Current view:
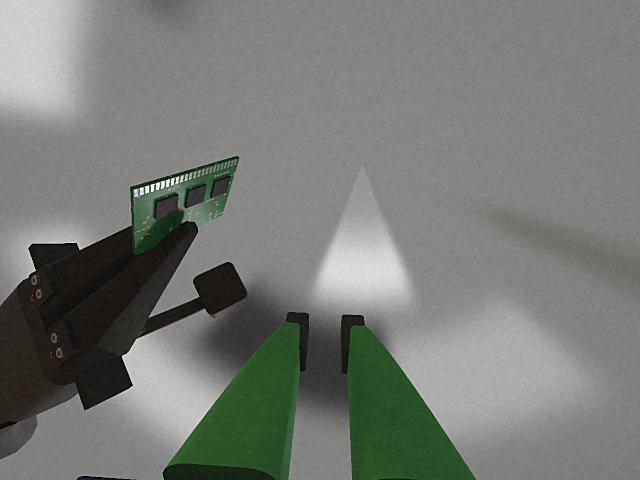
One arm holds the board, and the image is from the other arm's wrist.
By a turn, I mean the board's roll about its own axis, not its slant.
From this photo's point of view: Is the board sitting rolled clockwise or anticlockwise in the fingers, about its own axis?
anticlockwise
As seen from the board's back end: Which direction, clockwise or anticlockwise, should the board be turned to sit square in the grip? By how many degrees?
anticlockwise, 13 degrees
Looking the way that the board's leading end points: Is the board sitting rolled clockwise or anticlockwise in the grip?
clockwise
